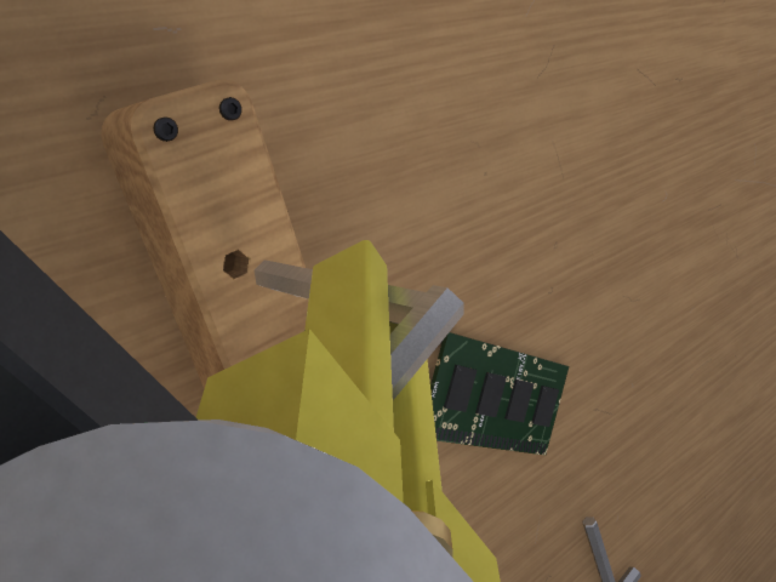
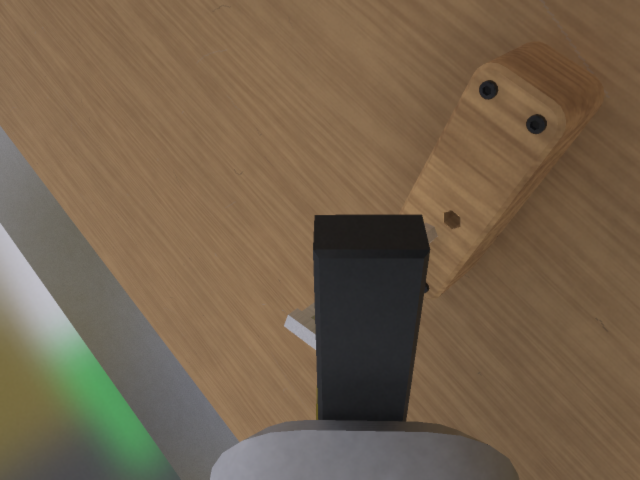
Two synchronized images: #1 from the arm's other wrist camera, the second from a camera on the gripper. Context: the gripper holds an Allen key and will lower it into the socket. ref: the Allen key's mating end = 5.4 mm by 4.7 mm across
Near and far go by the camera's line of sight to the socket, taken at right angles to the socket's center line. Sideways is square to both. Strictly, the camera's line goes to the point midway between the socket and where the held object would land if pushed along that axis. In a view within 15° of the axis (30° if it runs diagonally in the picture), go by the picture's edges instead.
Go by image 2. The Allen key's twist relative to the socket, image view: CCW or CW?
CCW
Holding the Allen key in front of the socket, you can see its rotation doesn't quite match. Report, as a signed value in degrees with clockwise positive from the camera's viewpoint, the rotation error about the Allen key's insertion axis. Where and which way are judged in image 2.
-20 degrees
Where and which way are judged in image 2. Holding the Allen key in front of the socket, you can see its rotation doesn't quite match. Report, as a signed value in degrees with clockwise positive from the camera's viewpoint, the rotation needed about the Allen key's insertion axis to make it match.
+20 degrees
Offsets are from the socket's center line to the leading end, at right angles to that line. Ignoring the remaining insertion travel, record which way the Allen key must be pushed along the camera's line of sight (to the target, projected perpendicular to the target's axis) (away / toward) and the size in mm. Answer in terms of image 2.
Away, 0.9 mm
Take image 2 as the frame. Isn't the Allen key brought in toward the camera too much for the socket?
Yes
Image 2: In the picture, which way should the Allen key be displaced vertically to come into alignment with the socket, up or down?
Down
